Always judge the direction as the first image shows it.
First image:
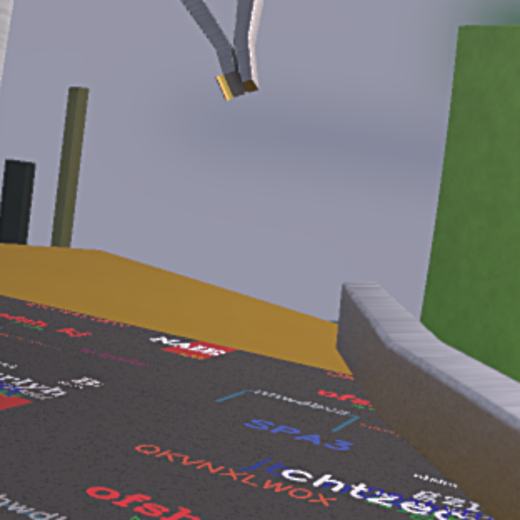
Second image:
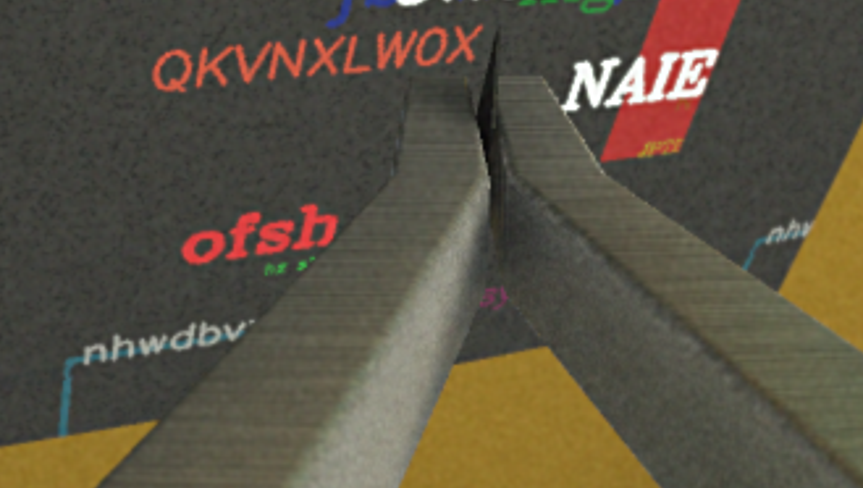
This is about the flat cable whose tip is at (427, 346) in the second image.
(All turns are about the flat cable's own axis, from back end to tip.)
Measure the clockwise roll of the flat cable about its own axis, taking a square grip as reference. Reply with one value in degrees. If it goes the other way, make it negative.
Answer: -6
